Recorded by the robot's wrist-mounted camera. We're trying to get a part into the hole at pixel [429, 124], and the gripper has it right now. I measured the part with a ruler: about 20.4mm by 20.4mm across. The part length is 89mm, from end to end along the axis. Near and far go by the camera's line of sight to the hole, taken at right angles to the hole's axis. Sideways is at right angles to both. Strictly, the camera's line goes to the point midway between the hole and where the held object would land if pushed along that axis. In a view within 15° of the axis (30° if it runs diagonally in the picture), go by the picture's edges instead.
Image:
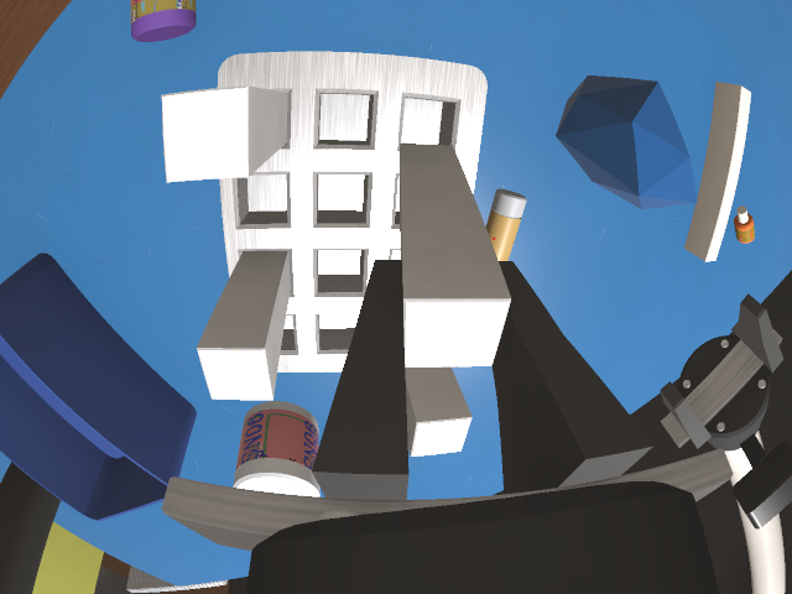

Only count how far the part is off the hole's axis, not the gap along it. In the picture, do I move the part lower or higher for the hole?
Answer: Move it higher in the picture.
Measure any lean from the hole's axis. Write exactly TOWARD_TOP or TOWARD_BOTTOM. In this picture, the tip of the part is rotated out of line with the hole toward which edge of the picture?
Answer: TOWARD_TOP
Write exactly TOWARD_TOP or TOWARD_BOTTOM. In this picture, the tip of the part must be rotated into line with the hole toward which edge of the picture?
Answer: TOWARD_BOTTOM
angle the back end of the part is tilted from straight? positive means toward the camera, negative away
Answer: +3.1°
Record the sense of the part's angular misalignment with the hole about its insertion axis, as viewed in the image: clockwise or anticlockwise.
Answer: anticlockwise
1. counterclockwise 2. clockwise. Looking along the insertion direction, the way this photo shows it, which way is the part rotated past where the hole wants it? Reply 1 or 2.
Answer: 1
